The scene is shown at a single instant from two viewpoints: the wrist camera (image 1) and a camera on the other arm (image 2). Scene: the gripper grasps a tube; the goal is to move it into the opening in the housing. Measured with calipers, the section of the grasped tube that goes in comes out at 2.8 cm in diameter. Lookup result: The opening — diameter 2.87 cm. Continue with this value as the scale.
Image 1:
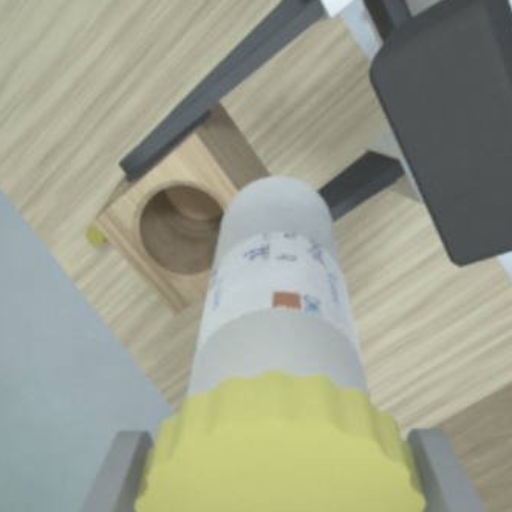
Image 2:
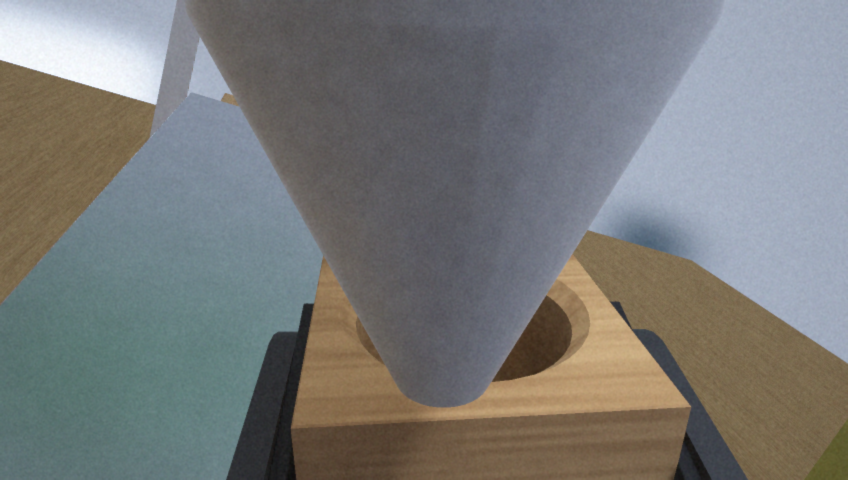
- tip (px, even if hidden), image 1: (276, 203)
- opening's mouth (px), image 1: (183, 234)
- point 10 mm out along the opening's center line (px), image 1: (179, 246)
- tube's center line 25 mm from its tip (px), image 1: (276, 234)
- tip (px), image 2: (442, 376)
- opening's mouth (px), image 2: (463, 306)
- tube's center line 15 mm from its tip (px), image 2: (446, 182)
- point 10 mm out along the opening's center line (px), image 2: (465, 237)
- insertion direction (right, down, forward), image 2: [0.00, 0.92, 0.39]
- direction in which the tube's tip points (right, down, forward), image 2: [0.00, 0.92, 0.39]
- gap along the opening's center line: 12.0 mm
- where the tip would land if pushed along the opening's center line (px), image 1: (276, 190)
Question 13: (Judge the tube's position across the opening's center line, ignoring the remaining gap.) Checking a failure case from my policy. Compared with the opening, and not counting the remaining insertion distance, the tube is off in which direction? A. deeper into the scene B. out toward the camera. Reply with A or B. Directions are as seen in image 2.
B
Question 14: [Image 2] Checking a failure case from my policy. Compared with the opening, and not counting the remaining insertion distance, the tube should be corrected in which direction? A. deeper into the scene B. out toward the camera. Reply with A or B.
A
